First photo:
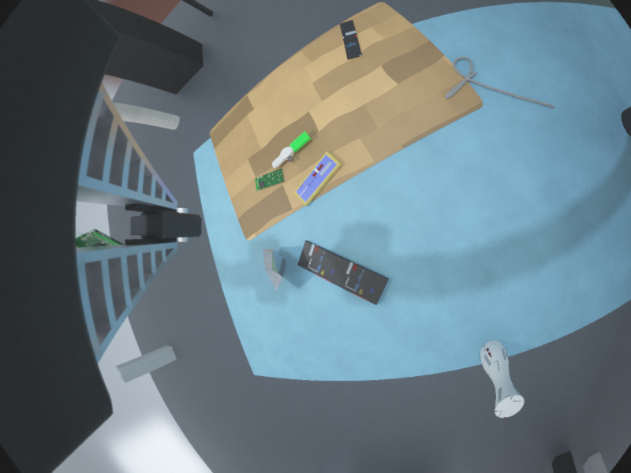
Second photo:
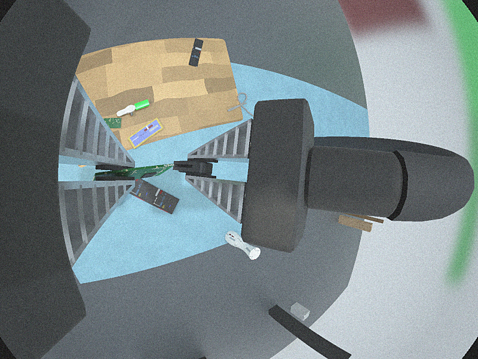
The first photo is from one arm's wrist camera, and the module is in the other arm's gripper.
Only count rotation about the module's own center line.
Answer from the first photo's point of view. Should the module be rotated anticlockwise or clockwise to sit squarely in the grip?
Anticlockwise

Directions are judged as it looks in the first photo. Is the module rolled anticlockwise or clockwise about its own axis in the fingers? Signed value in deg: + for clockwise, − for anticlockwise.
17
